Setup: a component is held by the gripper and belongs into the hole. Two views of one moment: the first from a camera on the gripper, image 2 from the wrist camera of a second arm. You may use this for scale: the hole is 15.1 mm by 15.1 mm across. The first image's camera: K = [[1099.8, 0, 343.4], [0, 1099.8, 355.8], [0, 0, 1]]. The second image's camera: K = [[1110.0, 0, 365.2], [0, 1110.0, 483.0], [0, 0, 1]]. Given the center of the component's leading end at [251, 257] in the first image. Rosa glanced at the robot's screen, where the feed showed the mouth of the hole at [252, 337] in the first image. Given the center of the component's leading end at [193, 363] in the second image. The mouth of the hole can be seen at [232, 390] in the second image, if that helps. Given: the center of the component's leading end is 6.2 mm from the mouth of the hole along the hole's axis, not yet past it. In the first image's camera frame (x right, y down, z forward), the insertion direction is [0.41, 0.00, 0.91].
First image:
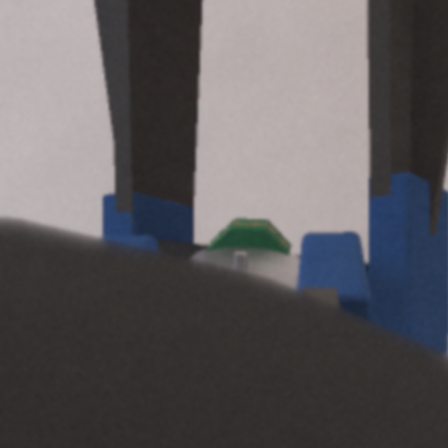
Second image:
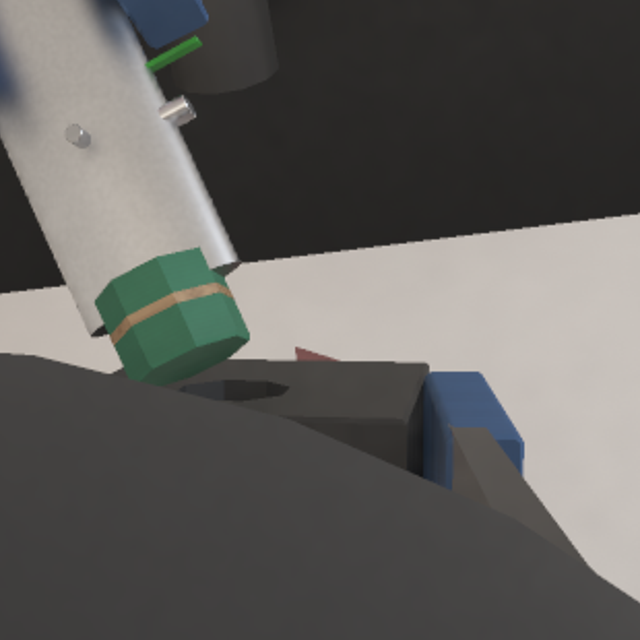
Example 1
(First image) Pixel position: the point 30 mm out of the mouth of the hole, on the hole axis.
[166, 334]

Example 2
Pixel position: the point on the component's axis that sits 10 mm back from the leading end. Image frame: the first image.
[247, 268]

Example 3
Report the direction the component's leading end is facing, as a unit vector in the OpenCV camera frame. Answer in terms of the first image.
[-0.02, -0.30, 0.96]

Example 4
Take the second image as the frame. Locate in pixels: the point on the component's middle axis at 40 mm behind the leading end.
[62, 74]

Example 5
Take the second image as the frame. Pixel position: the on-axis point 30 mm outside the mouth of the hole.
[224, 164]

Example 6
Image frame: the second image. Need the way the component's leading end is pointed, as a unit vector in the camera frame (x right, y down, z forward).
[0.42, 0.91, -0.05]

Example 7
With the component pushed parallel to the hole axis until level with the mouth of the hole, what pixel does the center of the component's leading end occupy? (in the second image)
[195, 412]

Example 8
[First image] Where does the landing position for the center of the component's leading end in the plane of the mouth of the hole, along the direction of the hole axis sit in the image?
[266, 259]

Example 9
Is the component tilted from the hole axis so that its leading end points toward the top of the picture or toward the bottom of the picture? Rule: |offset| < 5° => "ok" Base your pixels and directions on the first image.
up

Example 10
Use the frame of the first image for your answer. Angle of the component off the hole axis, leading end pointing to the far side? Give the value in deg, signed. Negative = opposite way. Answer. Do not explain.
27

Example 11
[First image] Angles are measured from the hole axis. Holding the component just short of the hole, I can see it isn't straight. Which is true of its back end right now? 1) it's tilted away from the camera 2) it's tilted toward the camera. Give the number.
2

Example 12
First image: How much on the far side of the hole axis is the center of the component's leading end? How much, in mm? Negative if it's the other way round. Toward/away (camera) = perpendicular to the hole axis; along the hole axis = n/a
-2

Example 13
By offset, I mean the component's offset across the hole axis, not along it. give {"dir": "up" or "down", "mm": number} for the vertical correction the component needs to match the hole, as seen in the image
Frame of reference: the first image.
{"dir": "down", "mm": 15}

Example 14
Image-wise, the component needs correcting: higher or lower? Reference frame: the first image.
Lower
